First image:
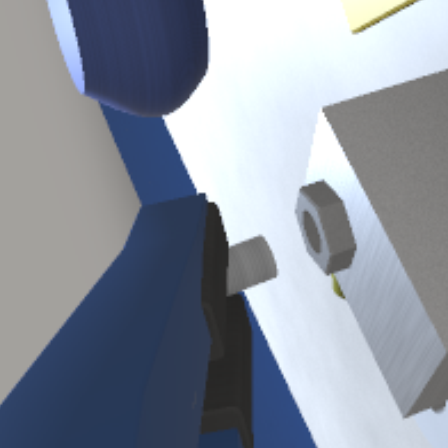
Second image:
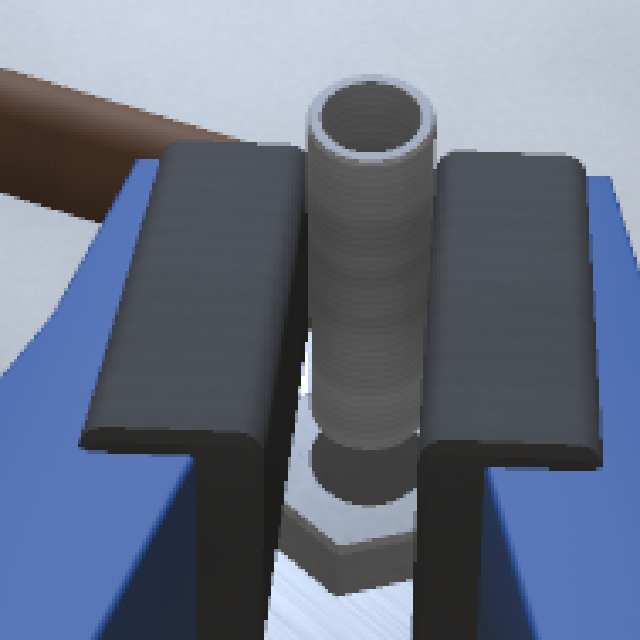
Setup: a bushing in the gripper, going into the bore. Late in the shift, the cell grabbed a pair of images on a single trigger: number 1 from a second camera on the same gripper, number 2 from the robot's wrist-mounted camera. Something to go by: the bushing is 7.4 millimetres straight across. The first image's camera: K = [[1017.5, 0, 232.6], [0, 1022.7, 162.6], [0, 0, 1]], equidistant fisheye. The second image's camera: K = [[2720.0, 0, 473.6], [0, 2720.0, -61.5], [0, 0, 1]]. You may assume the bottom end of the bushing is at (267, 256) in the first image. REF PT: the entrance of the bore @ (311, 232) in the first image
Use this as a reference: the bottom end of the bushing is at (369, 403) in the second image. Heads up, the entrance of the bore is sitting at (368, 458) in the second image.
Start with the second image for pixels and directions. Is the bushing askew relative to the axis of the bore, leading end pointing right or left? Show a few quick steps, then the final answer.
Leading end at (369, 403)
20 mm back along its center line: (370, 179)
If it were straight, that would be at (382, 175)
The difference has a component of 11.3 px left
At about 17.32 px/mm, that's 11.3 / 17.32 = 0.7 mm
Its rear end leans asin(0.7 / 20) = 2° that way, so its leading end points right
Answer: Right

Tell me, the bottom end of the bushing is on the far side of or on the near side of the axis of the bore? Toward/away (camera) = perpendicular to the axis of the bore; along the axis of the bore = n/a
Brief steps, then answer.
The second image: leading end at (369, 403), bore at (368, 458)
The first image: leading end at (267, 256), bore at (311, 232)
Let g be the gap along the axis, d the offset away from the second image's camera, and s the offset to the right in the second image
s ≈ -0.1 mm
In the second image it looks 3.4 mm out along the axis: 0.63 g + 0.77 d = 3.4
In the first image it looks 8.0 mm out along the axis: 0.96 g + 0.26 d - 0.12 s = 8.0
Solving: g = 9.2 mm, d = -3.1 mm
Answer: Near side

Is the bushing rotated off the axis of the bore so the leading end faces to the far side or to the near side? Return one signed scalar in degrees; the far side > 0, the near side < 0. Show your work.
If it were straight, the bushing would be seen about 40° from end-on
It's seen about 40° from end-on
Its rear end leans 40 - 40 = 0°
Answer: 0

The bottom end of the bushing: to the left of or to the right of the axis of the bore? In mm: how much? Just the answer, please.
Left, 0.1 mm
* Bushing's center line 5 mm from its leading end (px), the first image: (239, 266)
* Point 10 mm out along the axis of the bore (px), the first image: (256, 251)
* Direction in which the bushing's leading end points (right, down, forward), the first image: [0.92, -0.33, 0.24]
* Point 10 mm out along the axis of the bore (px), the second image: (373, 356)
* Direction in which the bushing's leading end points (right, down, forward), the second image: [-0.03, 0.76, 0.65]
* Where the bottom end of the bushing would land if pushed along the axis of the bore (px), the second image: (364, 496)
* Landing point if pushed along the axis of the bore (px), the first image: (319, 238)

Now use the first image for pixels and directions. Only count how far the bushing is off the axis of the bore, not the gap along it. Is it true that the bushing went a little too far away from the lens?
No

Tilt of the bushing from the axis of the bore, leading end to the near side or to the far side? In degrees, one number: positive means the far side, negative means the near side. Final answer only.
0
